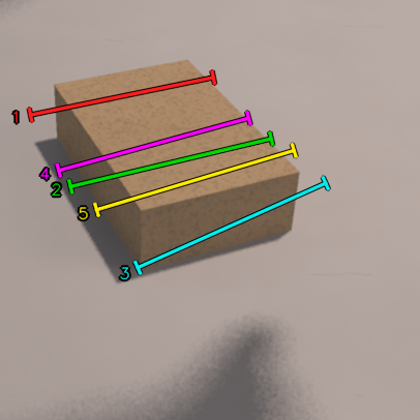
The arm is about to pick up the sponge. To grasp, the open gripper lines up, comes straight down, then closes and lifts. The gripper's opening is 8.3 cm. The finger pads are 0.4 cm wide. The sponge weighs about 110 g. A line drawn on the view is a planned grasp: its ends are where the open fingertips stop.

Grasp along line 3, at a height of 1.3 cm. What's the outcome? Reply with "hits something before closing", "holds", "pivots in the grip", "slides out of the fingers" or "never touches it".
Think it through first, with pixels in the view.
Open fingertips: (137, 267) and (325, 183)
Way in: clear.
The fingers overlap it by 1.2 cm from their tips.
They meet a corner or a slope.
That's too steep for friction to hold.
Answer: slides out of the fingers
